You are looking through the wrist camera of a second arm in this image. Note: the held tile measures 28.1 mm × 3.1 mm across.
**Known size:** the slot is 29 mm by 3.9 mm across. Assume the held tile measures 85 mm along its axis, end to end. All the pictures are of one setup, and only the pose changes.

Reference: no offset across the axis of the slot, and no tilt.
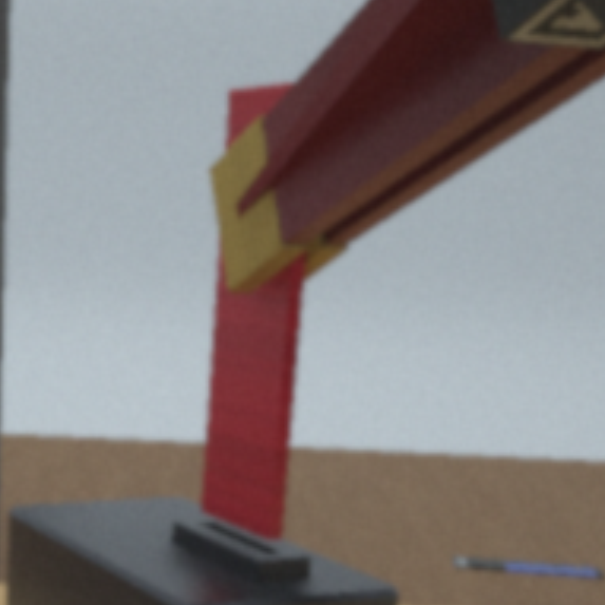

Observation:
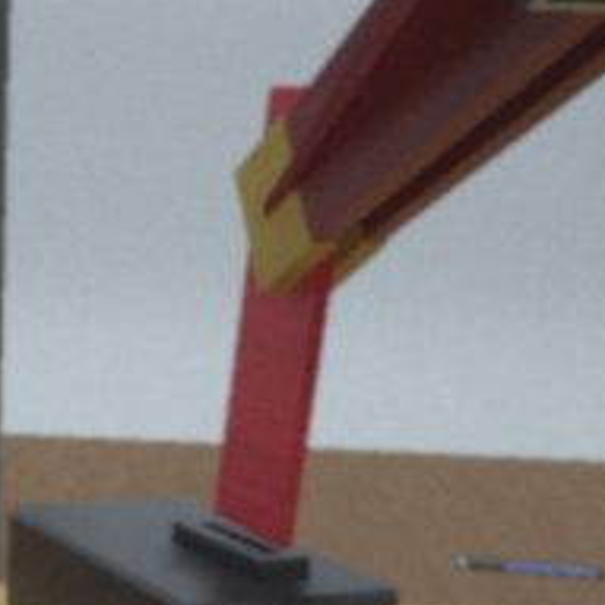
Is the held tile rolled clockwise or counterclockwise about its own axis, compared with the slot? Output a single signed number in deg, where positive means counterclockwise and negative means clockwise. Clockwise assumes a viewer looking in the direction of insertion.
-1.9

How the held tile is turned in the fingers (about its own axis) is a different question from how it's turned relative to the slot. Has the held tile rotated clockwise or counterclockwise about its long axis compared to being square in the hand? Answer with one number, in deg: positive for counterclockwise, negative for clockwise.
-0.2

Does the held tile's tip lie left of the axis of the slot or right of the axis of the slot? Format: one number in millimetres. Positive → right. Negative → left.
2

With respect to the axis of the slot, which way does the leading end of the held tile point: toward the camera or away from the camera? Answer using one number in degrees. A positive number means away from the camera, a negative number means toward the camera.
0.9

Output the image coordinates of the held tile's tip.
(250, 530)

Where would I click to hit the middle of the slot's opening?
(238, 537)

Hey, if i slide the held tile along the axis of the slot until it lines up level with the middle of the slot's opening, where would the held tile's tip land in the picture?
(249, 541)
